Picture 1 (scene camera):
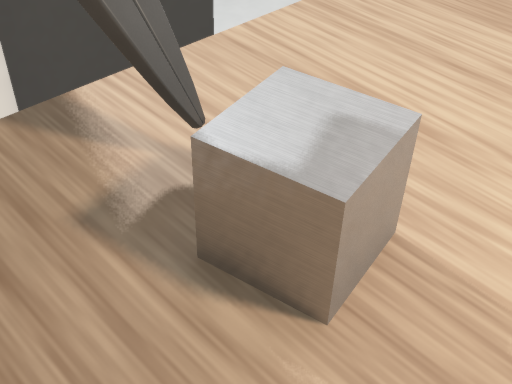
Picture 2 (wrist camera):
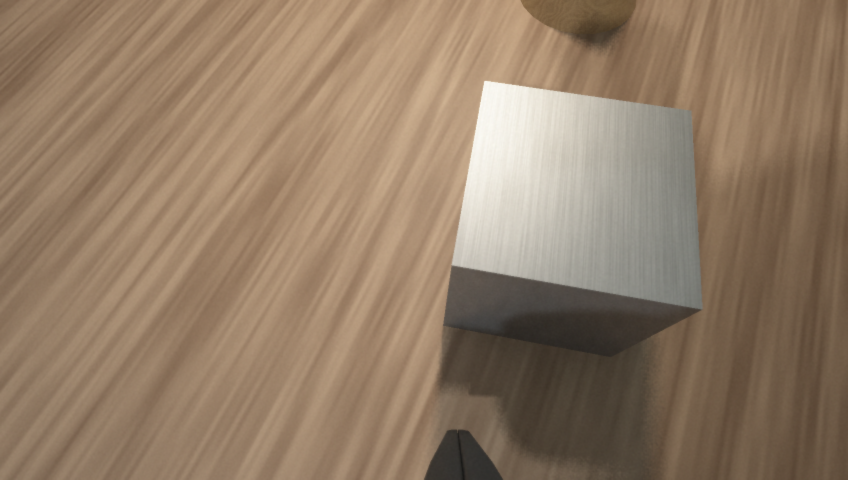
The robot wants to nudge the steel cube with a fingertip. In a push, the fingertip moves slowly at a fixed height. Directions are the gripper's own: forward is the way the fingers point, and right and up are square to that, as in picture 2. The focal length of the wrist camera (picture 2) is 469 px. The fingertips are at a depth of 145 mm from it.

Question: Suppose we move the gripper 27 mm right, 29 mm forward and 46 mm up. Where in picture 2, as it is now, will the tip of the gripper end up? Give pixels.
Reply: (529, 271)

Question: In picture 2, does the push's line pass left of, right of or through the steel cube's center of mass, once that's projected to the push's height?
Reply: Through it

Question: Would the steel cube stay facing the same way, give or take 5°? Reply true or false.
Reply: true

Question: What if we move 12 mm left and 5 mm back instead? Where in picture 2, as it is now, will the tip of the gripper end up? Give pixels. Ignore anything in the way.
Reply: (417, 442)
